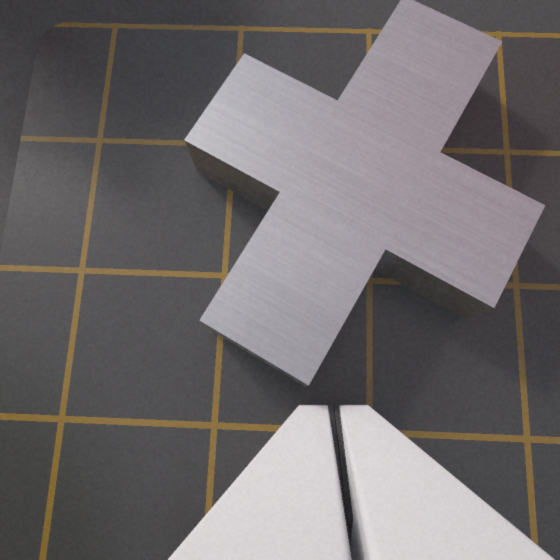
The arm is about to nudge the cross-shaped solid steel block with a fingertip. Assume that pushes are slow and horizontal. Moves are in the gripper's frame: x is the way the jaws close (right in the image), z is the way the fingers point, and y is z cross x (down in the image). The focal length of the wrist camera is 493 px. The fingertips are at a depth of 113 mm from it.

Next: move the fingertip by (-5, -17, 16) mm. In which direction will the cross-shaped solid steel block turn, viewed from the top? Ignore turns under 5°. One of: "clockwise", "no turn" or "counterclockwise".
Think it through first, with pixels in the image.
The push goes from (332, 420) to (308, 320).
In the image, it goes mostly up.
The center of mass is at (355, 187).
The push's line passes left of the center of mass.
Pushing up, left of the center of mass, turns it clockwise.
Answer: clockwise
